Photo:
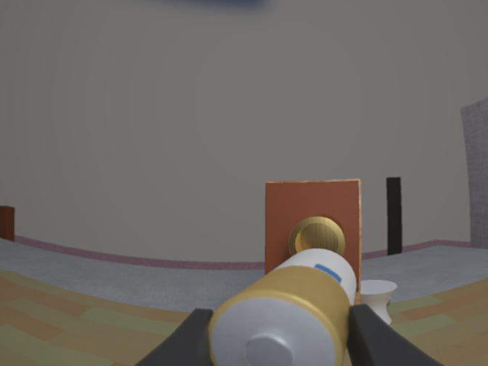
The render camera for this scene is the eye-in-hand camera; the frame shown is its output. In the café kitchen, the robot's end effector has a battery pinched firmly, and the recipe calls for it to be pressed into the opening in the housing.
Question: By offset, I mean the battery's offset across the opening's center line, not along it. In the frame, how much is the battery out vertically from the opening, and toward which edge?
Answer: 1 mm, toward the bottom edge
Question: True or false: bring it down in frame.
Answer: False
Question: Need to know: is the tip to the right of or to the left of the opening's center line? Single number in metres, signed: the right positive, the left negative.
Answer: 0.009
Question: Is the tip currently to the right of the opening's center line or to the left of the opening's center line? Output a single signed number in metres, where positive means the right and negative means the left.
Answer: 0.009
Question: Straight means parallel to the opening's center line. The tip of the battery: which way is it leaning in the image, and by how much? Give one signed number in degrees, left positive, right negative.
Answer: -3°
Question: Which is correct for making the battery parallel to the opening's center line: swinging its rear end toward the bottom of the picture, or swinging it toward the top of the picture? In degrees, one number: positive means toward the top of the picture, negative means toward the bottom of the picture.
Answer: 0
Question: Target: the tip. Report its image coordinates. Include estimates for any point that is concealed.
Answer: (316, 285)
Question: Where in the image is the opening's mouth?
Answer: (316, 244)
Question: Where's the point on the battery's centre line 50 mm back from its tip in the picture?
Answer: (269, 353)
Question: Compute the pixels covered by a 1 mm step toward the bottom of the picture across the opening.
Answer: 1.6
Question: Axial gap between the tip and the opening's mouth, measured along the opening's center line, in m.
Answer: Unclear when looking along the axis: probably 0.075 to 0.095 m. A look from the side would help.
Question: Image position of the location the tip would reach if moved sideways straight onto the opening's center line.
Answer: (288, 281)
